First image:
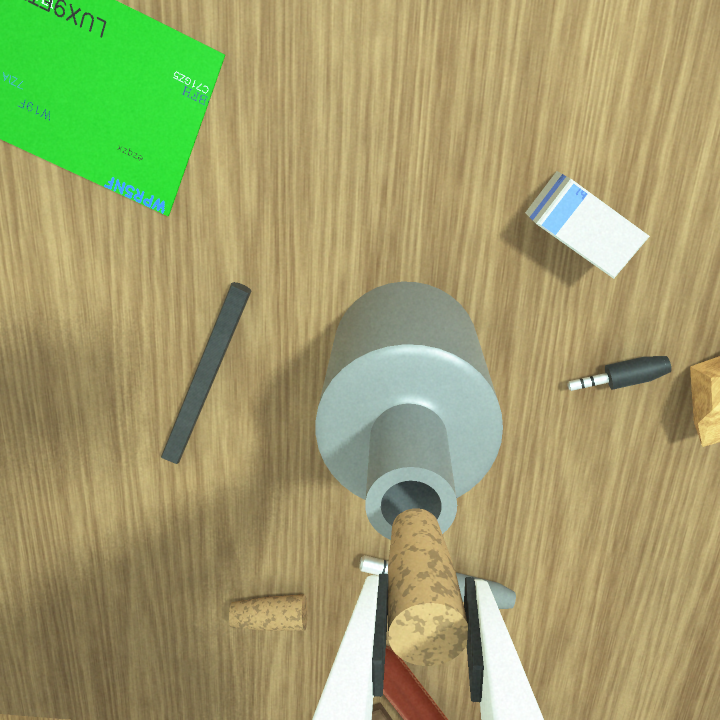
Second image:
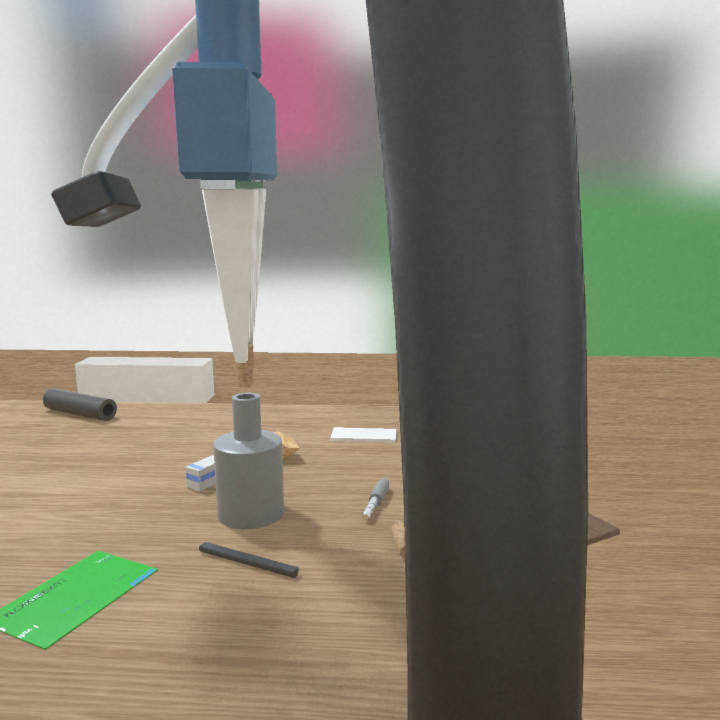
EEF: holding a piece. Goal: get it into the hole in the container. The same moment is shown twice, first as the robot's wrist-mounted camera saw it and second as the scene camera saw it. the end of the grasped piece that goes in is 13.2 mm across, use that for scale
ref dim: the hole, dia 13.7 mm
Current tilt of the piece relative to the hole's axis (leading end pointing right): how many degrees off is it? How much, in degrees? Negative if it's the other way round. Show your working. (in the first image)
Leading end at (415, 528)
30 mm back along its center line: (428, 633)
If it were straight, that would be at (420, 634)
The difference has a component of 8.6 px right
At about 5.8 px/mm, that's 8.6 / 5.8 = 1.5 mm
Its tail end leans asin(1.5 / 30) = 3° that way, so its leading end points left
=> -3
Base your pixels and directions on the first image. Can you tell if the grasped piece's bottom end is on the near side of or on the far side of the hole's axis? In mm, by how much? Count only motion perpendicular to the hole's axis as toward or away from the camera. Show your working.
The first image: leading end at (415, 528), hole at (411, 506)
The second image: leading end at (245, 386), hole at (245, 396)
Let g be the gap along the axis, d the offset away from the first image's camera, and s the offset to the right in the first image
s ≈ 0.8 mm
In the first image it looks 4.5 mm out along the axis: 0.57 g + 0.82 d = 4.5
In the second image it looks 7.7 mm out along the axis: 0.96 g - 0.04 d + 0.28 s = 7.7
Solving: g = 7.8 mm, d = 0.1 mm
=> far side, 0.1 mm
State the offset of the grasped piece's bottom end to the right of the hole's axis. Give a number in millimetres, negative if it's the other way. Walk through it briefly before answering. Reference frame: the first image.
Leading end at (415, 528), hole at (411, 506)
Gap along the axis ≈ 7.8 mm
Pushed straight in, it lands at (414, 506)
Its miss has a component of 3.4 px right
Scale that way ≈ 4.45 px/mm
Offset = 3.4 / 4.45 = 0.8 mm
=> 0.8
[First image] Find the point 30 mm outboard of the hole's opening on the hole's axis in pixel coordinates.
(414, 601)
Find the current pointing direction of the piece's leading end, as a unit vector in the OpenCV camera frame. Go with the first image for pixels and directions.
[0.00, -0.37, 0.93]
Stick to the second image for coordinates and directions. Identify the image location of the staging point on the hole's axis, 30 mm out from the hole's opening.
(244, 357)
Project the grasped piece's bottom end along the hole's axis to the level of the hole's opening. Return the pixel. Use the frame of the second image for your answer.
(246, 396)
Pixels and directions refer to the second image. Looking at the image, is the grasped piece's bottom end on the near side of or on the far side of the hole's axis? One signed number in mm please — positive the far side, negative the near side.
0.8
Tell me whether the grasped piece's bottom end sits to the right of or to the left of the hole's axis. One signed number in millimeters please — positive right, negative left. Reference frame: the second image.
0.2
